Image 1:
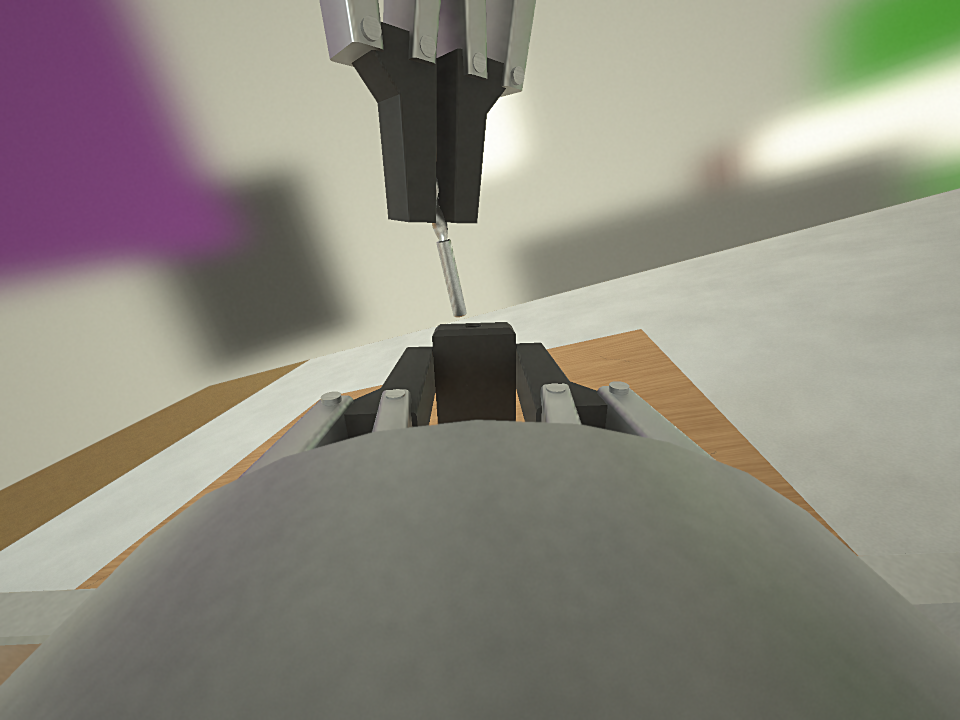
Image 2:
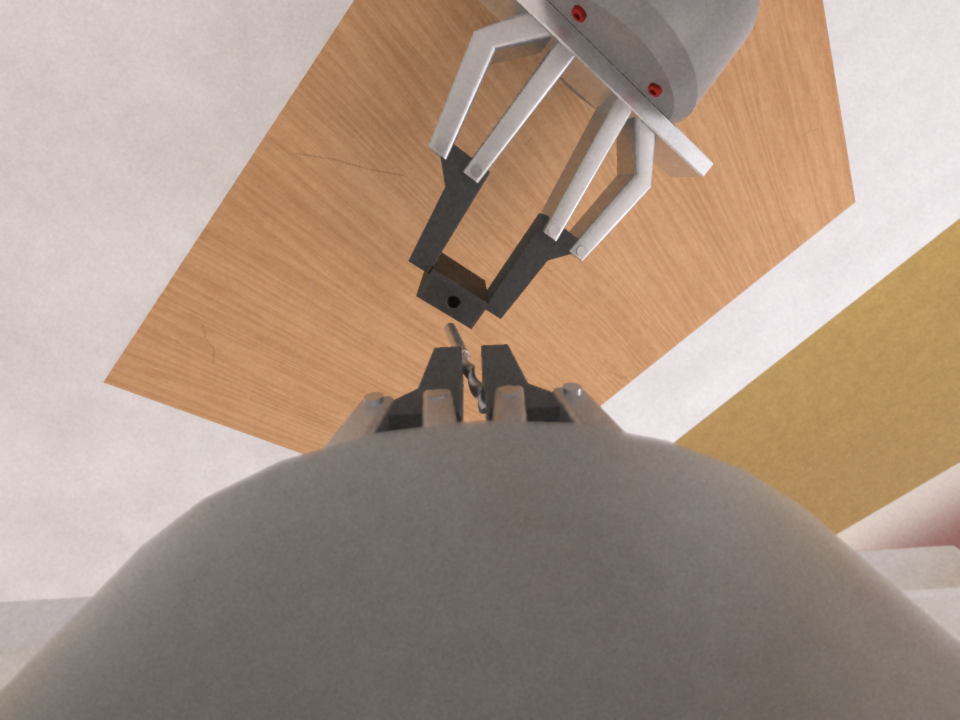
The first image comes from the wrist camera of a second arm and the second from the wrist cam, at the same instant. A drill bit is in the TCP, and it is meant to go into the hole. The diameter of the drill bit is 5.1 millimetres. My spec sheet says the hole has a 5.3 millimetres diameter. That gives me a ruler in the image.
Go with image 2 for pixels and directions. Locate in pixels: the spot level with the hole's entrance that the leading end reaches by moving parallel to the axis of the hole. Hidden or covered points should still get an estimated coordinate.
[449, 325]
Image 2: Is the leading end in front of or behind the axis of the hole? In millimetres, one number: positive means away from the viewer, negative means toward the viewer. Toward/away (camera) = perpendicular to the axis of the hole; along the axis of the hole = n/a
10.7
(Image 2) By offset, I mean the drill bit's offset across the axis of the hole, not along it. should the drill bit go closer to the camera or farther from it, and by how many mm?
closer to the camera, 10.7 mm
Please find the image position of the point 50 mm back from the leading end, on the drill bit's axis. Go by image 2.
[478, 390]
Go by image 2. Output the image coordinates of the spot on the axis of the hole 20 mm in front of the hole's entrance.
[452, 321]
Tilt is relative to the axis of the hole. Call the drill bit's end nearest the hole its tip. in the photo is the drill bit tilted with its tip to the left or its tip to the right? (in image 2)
left
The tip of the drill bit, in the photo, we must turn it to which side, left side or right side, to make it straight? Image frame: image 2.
right
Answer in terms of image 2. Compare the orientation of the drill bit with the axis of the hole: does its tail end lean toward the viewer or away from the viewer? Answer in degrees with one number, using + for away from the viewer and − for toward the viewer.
-2
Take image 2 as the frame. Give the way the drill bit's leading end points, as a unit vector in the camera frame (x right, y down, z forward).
[-0.25, -0.46, 0.85]
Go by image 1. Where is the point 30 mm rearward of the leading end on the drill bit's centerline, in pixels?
[441, 231]
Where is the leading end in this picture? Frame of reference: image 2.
[449, 327]
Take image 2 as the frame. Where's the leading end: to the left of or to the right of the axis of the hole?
Left
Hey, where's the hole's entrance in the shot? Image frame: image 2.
[453, 302]
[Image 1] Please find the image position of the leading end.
[460, 315]
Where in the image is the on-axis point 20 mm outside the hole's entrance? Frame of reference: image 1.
[470, 266]
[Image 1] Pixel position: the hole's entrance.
[472, 325]
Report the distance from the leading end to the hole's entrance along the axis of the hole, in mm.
2.0 mm
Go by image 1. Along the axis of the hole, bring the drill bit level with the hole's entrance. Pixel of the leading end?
[460, 320]
